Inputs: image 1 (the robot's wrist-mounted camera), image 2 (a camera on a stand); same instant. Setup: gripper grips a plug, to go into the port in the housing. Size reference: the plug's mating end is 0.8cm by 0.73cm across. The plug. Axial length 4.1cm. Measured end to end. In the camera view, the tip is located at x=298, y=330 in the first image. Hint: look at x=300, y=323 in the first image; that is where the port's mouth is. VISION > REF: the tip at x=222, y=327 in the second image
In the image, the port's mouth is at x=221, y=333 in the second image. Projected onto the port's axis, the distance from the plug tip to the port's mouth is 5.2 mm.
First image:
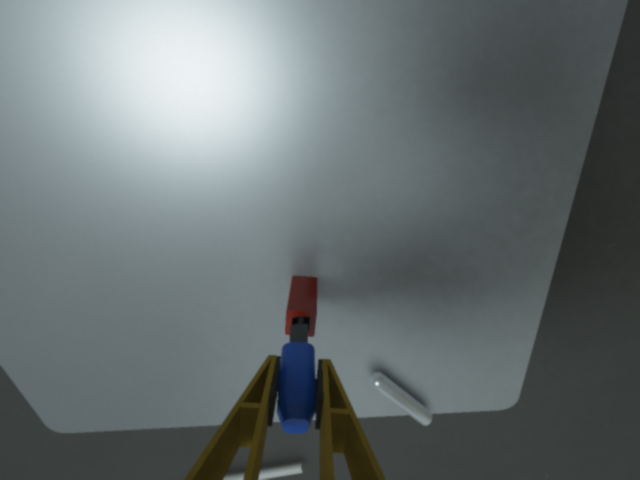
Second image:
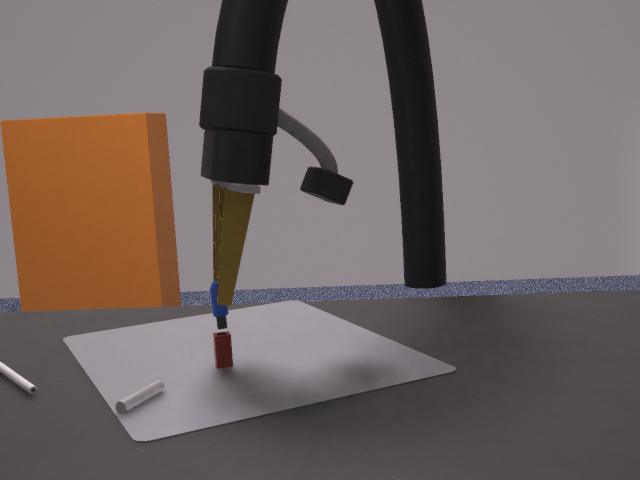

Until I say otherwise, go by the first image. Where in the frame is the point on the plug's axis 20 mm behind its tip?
x=297, y=370
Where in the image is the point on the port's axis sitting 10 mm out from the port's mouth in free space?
x=299, y=340
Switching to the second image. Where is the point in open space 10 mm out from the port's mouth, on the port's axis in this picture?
x=220, y=322
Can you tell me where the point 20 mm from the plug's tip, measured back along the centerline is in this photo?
x=219, y=305
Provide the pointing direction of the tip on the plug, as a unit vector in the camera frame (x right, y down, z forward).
[0.09, 0.97, 0.21]
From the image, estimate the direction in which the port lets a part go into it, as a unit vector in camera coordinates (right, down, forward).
[0.05, 0.99, 0.15]
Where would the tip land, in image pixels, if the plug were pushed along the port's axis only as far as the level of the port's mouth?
x=222, y=333
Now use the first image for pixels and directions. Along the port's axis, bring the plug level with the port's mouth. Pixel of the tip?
x=299, y=322
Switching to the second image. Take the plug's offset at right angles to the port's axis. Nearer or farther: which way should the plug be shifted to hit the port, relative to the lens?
Nearer
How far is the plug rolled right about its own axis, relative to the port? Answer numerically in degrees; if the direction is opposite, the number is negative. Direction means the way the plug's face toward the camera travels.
0
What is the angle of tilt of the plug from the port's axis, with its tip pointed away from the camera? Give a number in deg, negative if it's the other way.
3
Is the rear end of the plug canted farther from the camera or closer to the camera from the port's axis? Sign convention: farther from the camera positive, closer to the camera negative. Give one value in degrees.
-3
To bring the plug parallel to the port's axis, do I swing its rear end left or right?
right
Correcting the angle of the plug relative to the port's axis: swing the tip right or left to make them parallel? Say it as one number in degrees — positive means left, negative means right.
2
